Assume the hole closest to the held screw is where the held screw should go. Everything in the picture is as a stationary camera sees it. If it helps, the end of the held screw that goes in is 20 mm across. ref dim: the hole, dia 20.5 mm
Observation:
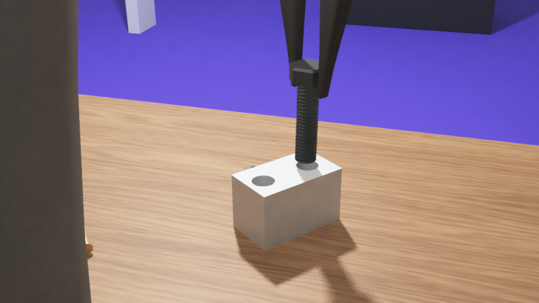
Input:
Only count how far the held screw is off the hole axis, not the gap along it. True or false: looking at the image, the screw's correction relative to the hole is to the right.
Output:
True
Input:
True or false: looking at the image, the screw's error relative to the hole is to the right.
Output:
False
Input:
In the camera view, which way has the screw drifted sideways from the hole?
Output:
To the left
